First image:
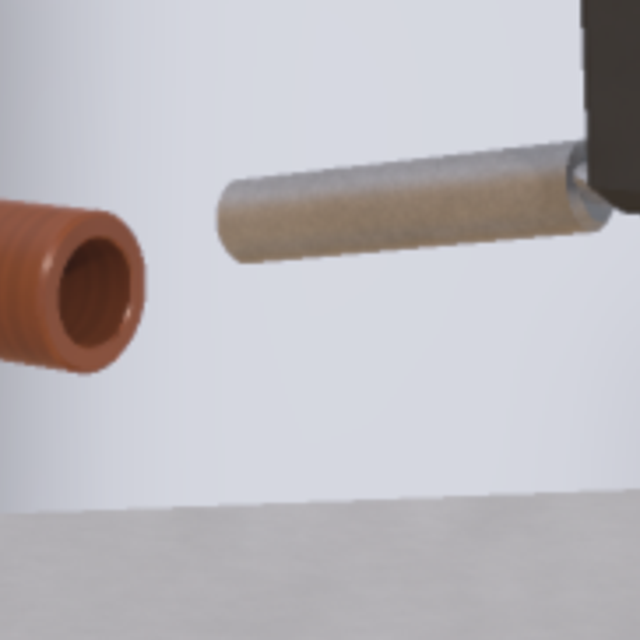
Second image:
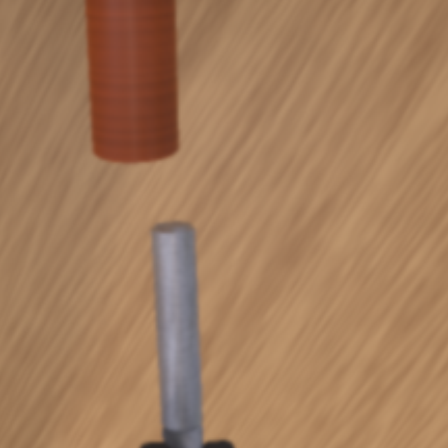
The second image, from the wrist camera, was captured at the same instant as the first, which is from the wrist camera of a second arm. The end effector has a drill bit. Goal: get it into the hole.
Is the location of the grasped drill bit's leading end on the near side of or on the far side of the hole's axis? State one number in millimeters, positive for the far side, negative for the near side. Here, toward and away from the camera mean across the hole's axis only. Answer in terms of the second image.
-5.7
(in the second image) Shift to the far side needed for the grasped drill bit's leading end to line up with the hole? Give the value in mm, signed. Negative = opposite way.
5.7
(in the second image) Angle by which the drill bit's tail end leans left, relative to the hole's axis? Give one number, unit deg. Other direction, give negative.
-1
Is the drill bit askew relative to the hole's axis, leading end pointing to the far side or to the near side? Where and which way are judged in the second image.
far side
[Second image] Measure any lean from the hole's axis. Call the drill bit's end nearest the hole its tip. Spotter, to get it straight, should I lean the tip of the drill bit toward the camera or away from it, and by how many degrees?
Toward the camera, 10°
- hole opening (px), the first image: (96, 292)
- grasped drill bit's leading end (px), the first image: (236, 222)
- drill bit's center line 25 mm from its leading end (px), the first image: (539, 190)
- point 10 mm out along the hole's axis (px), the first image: (204, 307)
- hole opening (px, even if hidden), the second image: (135, 152)
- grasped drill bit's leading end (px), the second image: (172, 224)
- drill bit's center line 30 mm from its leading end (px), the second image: (182, 430)
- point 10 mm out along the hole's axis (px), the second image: (138, 220)
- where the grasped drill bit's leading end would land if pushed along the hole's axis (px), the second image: (171, 162)
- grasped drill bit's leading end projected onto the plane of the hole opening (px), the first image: (143, 212)
